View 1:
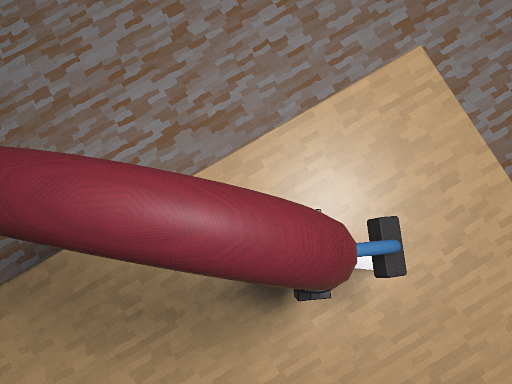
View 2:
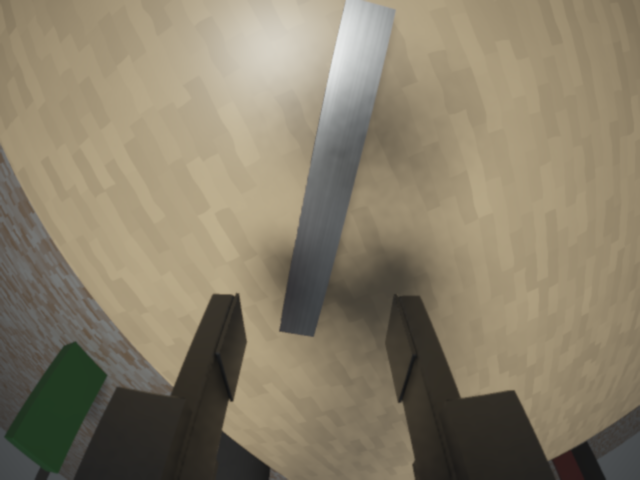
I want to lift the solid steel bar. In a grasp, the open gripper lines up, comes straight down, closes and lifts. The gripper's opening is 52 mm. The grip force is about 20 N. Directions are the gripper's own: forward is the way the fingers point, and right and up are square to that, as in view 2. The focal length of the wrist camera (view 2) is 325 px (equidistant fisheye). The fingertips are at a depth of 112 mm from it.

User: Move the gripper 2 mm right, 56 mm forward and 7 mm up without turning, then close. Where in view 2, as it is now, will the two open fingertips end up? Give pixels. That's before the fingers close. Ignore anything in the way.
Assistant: (267, 233) and (373, 234)

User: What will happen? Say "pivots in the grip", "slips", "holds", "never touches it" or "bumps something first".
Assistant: never touches it

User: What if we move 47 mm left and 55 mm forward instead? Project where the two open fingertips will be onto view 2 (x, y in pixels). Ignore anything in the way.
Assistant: (178, 245) and (274, 246)

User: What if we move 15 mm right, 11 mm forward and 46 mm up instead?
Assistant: (282, 182) and (441, 187)
